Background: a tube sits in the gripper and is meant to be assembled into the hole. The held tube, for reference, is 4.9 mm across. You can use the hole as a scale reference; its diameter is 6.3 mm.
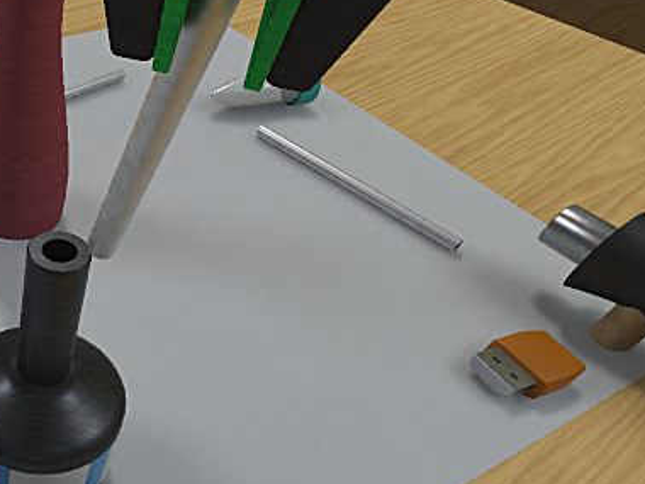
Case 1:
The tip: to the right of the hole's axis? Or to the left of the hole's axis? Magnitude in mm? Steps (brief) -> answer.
Tip at [101, 246], hole at [59, 250]
Gap along the axis ≈ 5.2 mm
Pushed straight in, it lands at [96, 270]
Its miss has a component of 39.8 px to the right
Scale that way ≈ 5.89 px/mm
Offset = 39.8 / 5.89 = 6.8 mm
Final answer: right, 6.8 mm
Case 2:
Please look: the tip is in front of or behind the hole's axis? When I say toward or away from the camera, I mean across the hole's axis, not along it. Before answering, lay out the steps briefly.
Tip at [101, 246], hole at [59, 250]
Gap along the axis ≈ 5.2 mm
Pushed straight in, it lands at [96, 270]
Its miss has a component of 13.9 px toward the viewer
Scale that way ≈ 3.87 px/mm
Offset = 13.9 / 3.87 = 3.6 mm
Final answer: in front
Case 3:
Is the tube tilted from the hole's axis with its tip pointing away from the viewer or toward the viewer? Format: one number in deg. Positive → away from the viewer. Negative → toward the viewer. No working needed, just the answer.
17
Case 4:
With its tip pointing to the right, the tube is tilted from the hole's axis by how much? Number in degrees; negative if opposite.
-7
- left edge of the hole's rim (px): [41, 247]
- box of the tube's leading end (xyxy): [86, 233, 116, 259]
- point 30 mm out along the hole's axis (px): [84, 79]
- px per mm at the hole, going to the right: 5.8
